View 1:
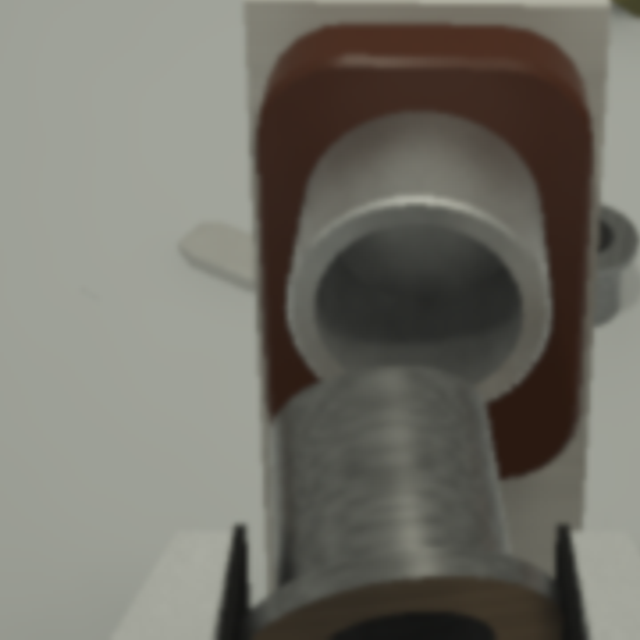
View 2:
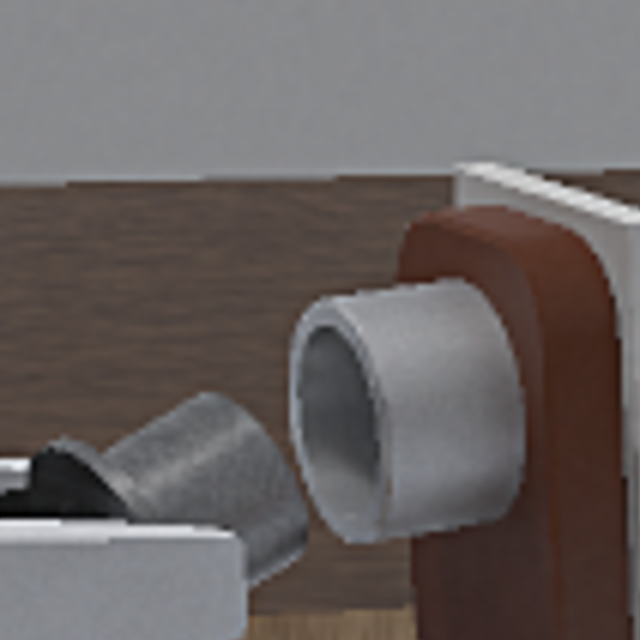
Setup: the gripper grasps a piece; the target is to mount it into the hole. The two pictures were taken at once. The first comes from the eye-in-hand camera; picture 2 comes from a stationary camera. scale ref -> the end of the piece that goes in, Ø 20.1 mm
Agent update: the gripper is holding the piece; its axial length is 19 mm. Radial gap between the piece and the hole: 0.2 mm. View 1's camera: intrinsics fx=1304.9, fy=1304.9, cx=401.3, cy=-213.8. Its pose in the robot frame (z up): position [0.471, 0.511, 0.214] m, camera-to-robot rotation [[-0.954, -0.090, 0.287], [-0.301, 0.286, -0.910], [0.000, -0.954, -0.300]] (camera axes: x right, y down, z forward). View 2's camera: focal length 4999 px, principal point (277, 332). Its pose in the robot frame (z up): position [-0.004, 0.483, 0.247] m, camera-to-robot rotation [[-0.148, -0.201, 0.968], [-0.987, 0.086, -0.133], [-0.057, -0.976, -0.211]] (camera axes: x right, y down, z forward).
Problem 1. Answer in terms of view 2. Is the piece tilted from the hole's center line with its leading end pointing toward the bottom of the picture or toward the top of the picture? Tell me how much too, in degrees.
Up, 20.1 degrees

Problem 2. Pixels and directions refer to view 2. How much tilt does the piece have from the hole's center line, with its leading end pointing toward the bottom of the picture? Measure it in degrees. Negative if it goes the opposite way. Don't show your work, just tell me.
-20.1

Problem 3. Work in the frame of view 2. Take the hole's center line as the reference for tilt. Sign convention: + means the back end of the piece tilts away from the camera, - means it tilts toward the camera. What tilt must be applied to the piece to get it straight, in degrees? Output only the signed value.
+4.0

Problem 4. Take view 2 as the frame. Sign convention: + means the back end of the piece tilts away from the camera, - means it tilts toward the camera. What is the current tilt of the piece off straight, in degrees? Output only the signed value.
-4.0

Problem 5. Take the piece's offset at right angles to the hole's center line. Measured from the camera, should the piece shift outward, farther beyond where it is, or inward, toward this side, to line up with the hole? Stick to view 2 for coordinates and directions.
Inward

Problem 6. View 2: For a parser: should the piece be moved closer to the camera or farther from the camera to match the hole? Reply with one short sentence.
It should be moved closer to the camera.
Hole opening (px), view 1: (418, 313)
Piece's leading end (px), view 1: (378, 426)
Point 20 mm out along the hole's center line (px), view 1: (412, 477)
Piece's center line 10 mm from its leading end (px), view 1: (390, 539)
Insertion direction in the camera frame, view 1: [0.04, -0.30, 0.95]
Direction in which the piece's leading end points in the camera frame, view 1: [-0.12, -0.58, 0.80]
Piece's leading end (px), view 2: (248, 476)
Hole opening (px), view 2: (337, 422)
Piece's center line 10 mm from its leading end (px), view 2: (173, 522)
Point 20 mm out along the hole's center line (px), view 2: (161, 449)
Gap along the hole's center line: 9.1 mm
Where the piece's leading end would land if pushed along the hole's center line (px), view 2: (326, 464)
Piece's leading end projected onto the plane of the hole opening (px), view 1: (383, 356)
